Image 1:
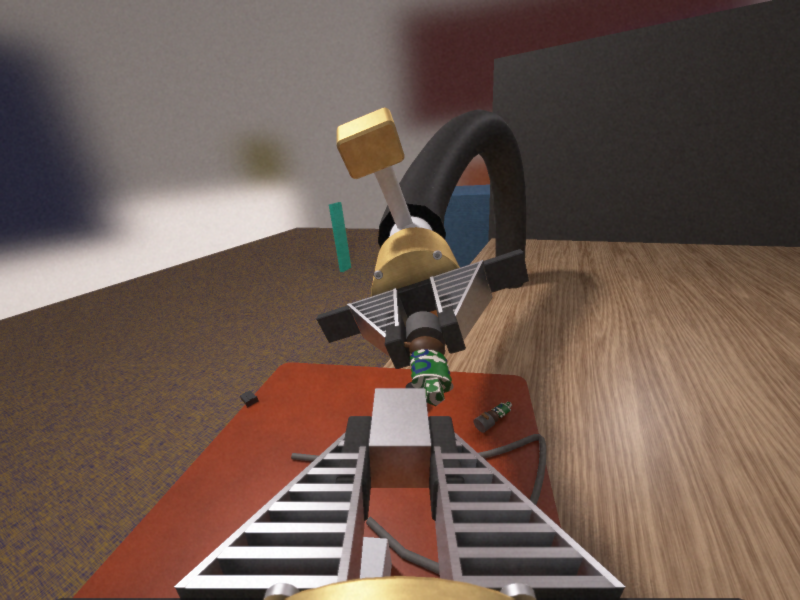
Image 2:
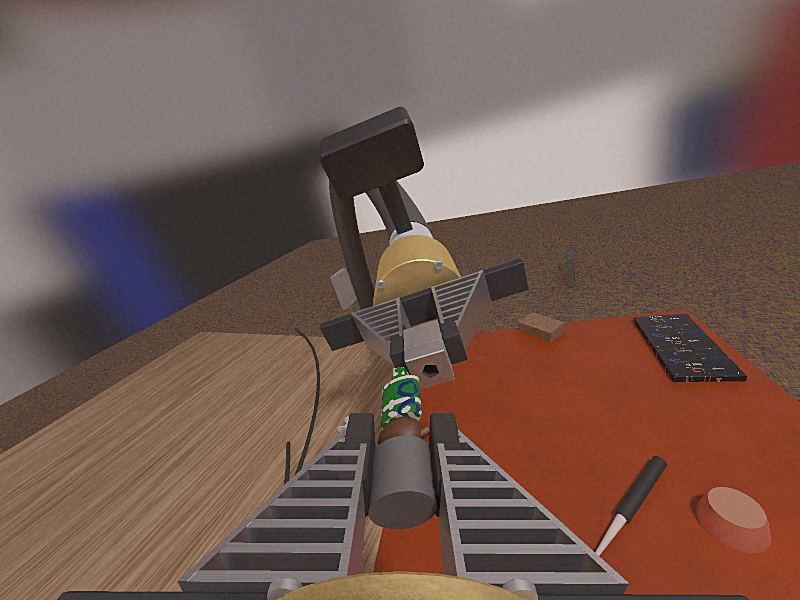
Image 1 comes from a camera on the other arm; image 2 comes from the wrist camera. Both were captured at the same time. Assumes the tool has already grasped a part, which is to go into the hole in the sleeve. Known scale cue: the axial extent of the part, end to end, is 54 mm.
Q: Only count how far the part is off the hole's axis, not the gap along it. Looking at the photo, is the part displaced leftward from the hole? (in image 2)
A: Yes
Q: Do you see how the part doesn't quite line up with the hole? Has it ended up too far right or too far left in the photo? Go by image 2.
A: It's ended up too far left.
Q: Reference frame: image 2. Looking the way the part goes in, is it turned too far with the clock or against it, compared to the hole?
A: Against it
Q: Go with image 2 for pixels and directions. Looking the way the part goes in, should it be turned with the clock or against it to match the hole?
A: With it
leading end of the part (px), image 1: (434, 398)
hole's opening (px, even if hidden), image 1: (400, 406)
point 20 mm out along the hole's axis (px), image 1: (400, 372)
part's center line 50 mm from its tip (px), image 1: (424, 329)
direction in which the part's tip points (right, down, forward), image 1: [0.00, 0.39, -0.92]
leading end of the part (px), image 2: (400, 373)
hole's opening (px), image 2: (430, 371)
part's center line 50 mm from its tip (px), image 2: (402, 494)
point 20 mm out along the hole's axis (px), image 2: (435, 407)
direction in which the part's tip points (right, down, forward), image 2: [-0.01, -0.44, 0.90]
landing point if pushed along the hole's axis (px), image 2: (400, 372)
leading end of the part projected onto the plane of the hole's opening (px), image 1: (434, 398)
